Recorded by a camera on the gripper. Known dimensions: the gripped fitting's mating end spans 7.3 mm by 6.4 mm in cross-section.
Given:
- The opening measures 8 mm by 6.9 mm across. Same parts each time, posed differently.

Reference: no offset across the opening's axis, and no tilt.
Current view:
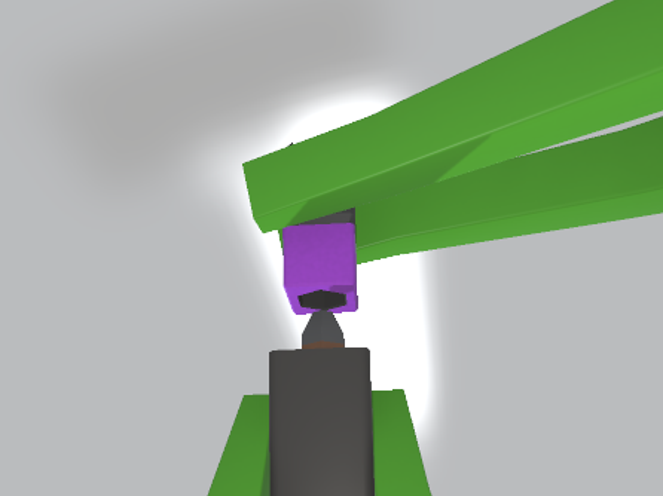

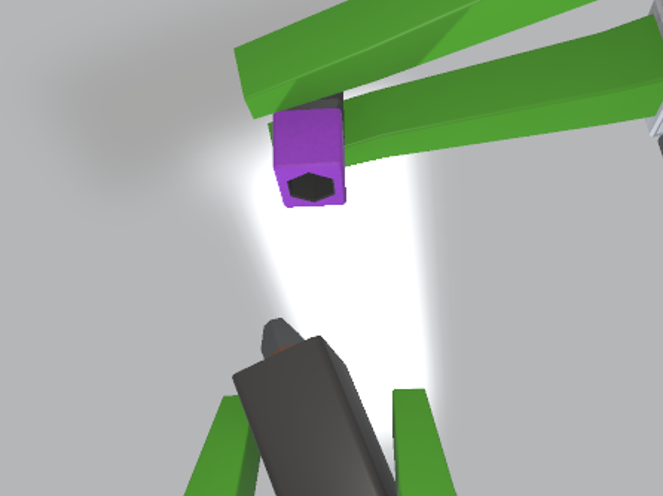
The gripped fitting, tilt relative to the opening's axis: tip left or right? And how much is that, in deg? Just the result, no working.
20 deg left
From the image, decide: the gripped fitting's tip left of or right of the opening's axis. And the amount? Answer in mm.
6.2 mm left
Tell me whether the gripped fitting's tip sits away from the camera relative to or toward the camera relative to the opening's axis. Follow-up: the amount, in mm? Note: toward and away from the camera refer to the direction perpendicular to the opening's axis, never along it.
1.0 mm away
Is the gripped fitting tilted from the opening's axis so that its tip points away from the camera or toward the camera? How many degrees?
5 deg away
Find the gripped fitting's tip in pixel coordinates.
(274, 323)
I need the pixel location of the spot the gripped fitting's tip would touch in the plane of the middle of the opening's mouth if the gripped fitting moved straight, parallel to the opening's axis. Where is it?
(273, 190)
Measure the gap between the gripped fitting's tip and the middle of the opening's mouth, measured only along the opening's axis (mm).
22.7

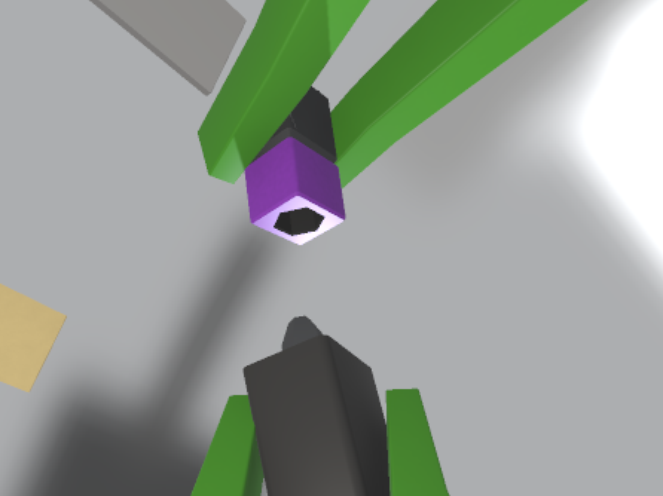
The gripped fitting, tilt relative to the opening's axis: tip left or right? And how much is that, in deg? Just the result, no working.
5 deg left
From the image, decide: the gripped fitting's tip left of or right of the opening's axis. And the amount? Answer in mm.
2.0 mm left
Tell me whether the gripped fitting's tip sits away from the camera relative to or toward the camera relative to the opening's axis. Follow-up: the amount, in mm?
1.9 mm away
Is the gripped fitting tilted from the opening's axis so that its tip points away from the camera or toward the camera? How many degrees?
6 deg away
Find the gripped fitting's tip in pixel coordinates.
(299, 321)
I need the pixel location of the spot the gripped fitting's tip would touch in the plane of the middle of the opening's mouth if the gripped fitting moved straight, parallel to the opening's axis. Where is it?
(287, 229)
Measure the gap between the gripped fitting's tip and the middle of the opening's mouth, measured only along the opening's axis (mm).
15.9
